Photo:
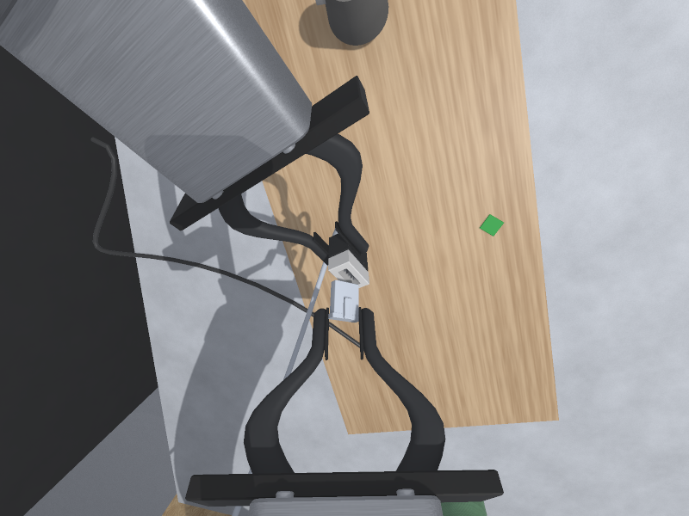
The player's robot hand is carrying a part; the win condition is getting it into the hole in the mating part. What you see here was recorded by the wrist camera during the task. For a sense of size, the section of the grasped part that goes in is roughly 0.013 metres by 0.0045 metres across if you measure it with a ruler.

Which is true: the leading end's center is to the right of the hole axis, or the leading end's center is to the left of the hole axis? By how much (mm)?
Left, 2 mm
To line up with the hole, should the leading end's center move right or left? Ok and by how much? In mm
Right, 2 mm
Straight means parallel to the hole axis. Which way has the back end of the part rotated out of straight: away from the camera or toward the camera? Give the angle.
Away from the camera, 20.4°
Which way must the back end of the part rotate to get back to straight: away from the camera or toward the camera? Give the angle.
Toward the camera, 20.4°
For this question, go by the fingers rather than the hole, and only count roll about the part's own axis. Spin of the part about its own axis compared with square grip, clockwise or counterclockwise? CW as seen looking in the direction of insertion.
Clockwise
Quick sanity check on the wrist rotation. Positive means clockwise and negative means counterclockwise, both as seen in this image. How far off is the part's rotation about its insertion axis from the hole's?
-27.0°
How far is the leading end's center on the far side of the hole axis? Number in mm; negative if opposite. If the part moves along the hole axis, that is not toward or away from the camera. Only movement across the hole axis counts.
0
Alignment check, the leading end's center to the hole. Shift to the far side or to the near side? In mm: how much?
0 mm
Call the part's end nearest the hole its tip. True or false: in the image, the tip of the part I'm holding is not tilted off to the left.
True
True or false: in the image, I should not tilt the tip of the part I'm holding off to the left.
False
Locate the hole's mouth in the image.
[349, 277]
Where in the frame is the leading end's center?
[345, 283]
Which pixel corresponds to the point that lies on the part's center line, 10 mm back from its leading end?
[344, 303]
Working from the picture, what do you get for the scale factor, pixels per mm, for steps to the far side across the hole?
1.3
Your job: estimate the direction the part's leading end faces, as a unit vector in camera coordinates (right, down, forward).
[0.02, -0.92, 0.40]
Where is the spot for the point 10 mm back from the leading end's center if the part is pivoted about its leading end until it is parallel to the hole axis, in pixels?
[345, 300]
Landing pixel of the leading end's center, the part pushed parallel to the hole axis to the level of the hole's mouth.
[345, 277]
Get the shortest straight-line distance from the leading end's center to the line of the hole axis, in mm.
2 mm
